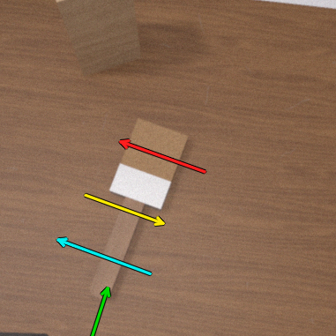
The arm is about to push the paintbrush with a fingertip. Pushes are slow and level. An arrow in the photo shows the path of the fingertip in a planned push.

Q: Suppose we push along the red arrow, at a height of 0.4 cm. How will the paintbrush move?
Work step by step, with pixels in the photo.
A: The push goes from (204, 171) to (120, 141).
In the photo, it goes mostly left.
The center of mass is at (137, 195).
The push's line passes above the center of mass.
Pushing left, above the center of mass, turns it counterclockwise.
Answer: It slides, and turns counterclockwise by about 40° (seen from above).
